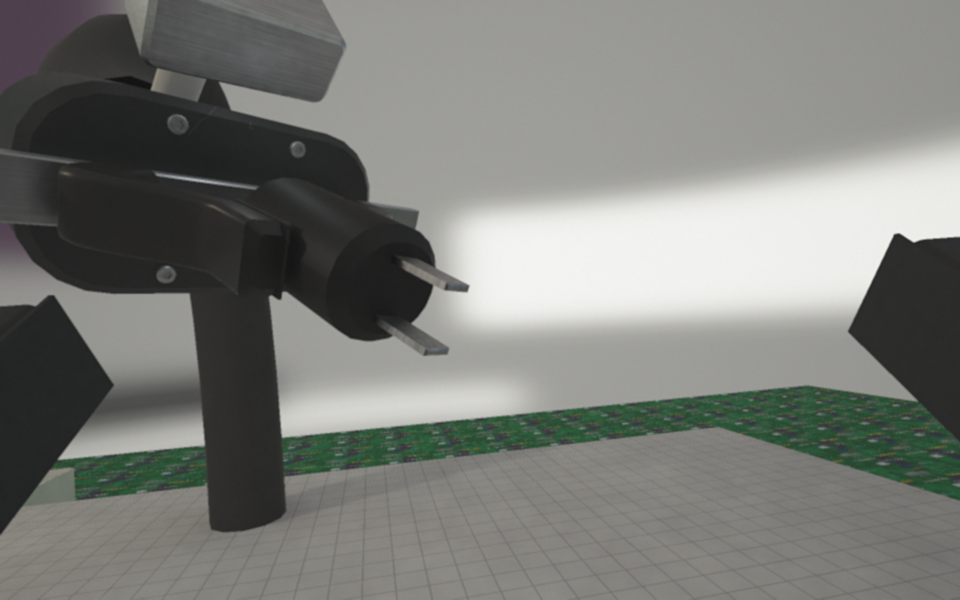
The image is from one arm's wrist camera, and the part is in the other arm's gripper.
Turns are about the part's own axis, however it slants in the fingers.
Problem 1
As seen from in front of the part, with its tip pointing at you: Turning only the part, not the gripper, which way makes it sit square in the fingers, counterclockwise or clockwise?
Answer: counterclockwise
